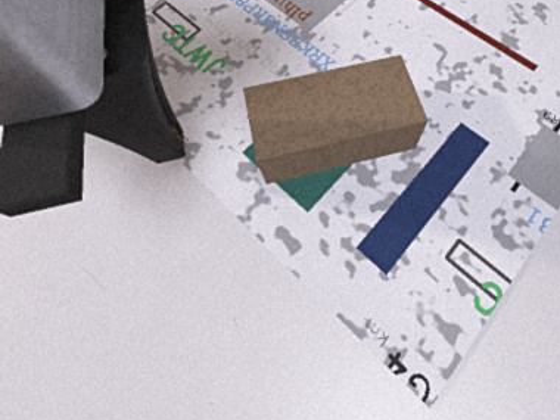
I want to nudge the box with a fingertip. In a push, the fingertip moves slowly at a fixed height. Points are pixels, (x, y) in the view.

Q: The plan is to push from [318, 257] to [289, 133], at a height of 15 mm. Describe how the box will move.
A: It slides, and turns clockwise by about 30° (seen from above).
